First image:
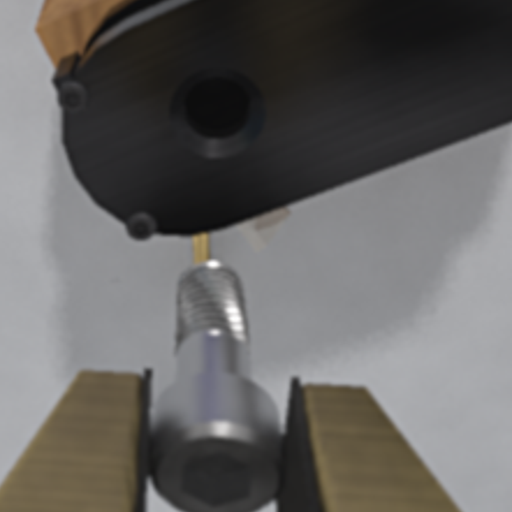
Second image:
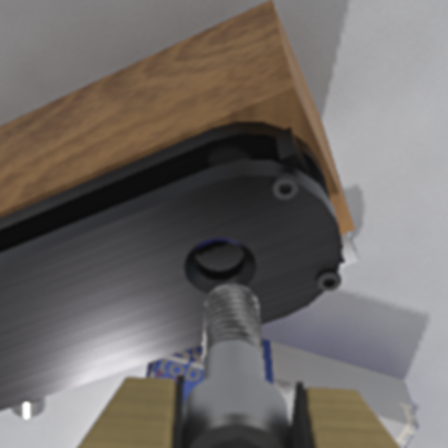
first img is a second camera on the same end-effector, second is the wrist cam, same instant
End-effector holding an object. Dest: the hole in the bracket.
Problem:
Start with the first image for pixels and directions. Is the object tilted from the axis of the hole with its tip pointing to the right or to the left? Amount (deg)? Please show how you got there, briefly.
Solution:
Tip at [210, 287]
20 mm back along its center line: [214, 408]
If it were straight, that would be at [210, 397]
The difference has a component of 4.0 px to the right
At about 10.34 px/mm, that's 4.0 / 10.34 = 0.4 mm
Its tail end leans asin(0.4 / 20) = 1° that way, so its tip points to the left
=> 1 deg left

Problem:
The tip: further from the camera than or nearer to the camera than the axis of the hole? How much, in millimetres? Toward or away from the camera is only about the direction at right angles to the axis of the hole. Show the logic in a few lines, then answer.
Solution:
The first image: tip at [210, 287], hole at [217, 113]
The second image: tip at [231, 305], hole at [220, 267]
Let g be the gap along the axis, d the offset away from the first image's camera, and s the offset to the right in the first image
s ≈ -1.1 mm
In the first image it looks 20.2 mm out along the axis: 0.37 g + 0.93 d + 0.01 s = 20.2
In the second image it looks 5.6 mm out along the axis: 0.6 g - 0.8 d - 0.02 s = 5.6
Solving: g = 25.0 mm, d = 11.8 mm
=> 11.8 mm further

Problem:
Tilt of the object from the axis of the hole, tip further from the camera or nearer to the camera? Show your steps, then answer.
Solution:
If it were straight, the object would be seen about 32° from end-on
It's seen about 36° from end-on
Its tail end leans 36 - 32 = 4° further from the camera, so its tip points nearer to the camera
=> Nearer
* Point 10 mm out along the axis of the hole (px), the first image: [217, 142]
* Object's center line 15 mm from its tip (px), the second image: [233, 375]
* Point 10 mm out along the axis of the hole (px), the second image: [221, 302]
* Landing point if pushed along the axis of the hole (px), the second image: [225, 211]
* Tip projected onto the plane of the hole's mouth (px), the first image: [210, 192]
